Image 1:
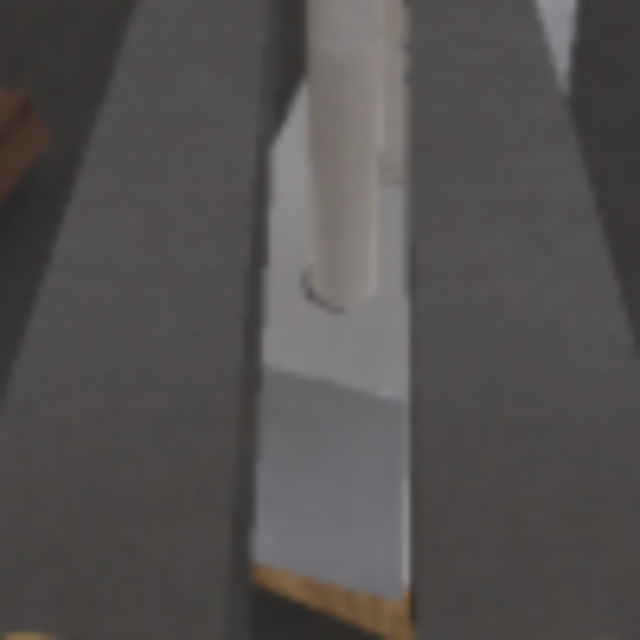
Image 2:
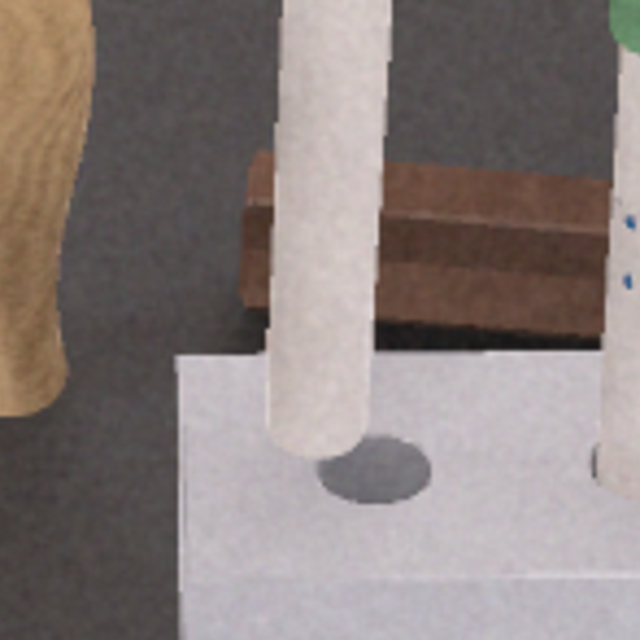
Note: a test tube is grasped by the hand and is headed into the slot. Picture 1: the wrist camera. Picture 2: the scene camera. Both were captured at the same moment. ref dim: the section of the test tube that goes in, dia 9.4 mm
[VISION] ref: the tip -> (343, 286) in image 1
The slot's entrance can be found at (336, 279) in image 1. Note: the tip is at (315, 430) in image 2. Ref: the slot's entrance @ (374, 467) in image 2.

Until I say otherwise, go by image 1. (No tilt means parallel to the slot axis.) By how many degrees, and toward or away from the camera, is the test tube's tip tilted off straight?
1.8 degrees, toward the camera.
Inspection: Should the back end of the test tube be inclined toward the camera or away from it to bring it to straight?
The back end should be inclined 1.8° toward the camera.
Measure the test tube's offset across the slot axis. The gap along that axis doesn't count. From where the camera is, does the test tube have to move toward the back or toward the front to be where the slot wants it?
back
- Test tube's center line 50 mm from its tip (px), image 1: (344, 32)
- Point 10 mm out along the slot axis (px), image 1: (335, 237)
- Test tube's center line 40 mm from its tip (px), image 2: (334, 52)
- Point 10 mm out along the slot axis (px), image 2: (376, 378)
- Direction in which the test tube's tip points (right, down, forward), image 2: [-0.08, 0.71, 0.70]
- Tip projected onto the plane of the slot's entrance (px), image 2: (315, 487)
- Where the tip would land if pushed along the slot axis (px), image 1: (343, 313)
